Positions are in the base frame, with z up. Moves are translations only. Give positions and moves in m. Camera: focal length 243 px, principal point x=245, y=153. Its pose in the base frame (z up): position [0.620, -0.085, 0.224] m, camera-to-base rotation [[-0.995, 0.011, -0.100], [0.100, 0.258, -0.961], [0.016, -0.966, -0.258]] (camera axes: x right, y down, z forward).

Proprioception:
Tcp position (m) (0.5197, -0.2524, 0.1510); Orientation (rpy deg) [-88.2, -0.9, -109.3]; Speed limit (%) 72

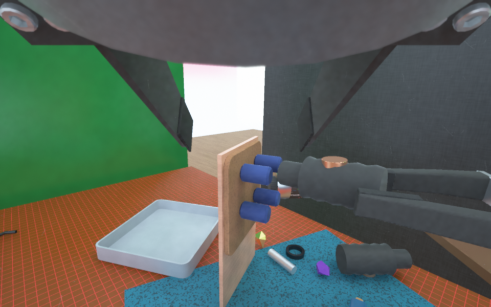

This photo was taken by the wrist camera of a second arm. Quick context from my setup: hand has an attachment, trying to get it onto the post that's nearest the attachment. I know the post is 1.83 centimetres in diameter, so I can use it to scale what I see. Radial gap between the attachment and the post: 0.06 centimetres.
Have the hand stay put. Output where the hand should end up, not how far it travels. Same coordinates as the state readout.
(0.5197, -0.2524, 0.1510)
